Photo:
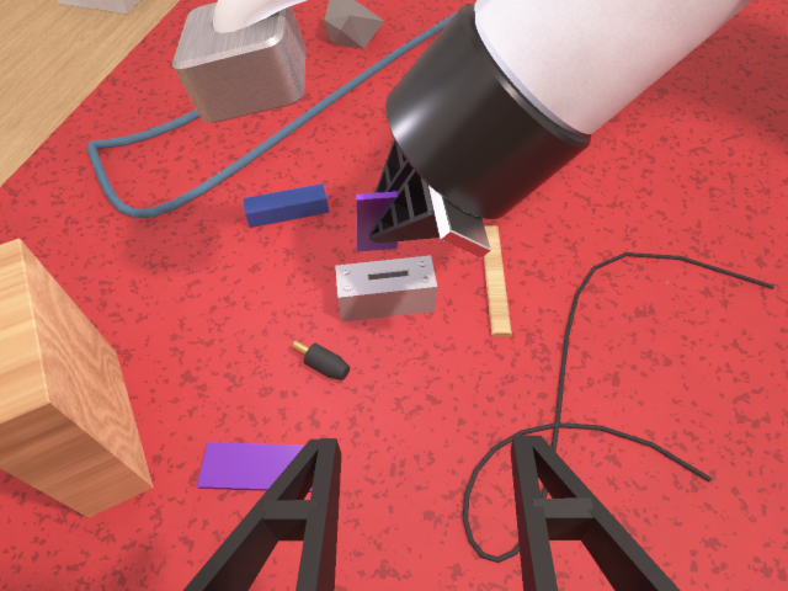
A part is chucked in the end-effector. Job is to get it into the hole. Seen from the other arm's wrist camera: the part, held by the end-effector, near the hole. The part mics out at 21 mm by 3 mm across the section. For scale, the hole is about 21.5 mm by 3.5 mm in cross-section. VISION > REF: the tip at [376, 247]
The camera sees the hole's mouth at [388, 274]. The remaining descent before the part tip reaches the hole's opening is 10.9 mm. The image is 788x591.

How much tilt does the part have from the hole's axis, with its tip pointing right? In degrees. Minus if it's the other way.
-4

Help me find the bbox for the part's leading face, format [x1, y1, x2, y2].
[356, 243, 396, 252]

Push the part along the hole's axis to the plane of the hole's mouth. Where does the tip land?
[377, 260]

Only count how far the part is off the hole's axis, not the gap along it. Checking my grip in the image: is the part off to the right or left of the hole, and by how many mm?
Left, 6 mm

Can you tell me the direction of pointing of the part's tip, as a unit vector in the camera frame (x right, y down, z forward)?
[-0.06, 0.36, 0.93]

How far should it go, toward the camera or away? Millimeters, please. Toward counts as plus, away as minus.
+10 mm

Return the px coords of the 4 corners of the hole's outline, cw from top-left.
[368, 274], [408, 269], [409, 275], [368, 279]

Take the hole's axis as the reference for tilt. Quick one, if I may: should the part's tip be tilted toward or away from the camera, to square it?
Toward

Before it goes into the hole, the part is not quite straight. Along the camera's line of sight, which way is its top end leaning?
Toward the camera

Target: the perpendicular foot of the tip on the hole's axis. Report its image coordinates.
[388, 261]

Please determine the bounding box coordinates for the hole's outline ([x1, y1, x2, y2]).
[368, 269, 409, 279]
